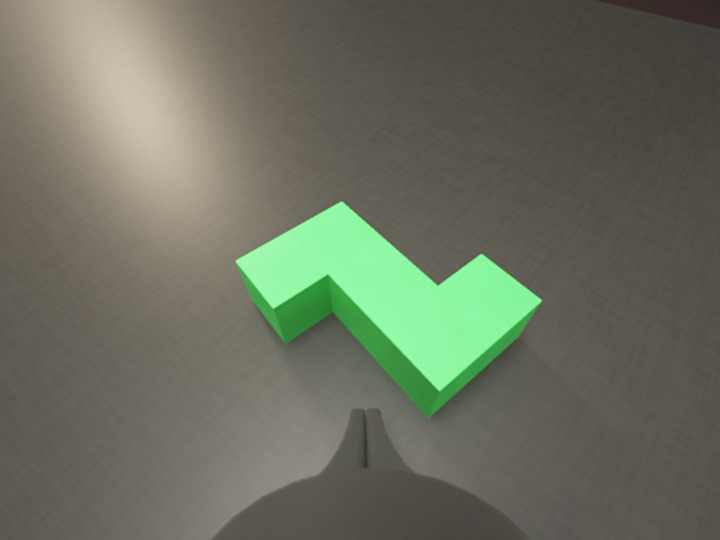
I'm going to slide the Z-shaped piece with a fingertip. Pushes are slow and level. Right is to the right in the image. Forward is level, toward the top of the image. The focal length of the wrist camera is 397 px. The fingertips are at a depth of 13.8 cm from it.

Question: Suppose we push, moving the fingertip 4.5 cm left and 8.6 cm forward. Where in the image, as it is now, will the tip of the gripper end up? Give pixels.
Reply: (270, 243)

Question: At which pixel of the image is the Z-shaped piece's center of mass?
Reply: (381, 300)

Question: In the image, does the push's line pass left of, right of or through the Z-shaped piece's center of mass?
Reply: Left of it

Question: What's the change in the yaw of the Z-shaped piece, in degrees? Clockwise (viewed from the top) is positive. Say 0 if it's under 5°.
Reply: 37
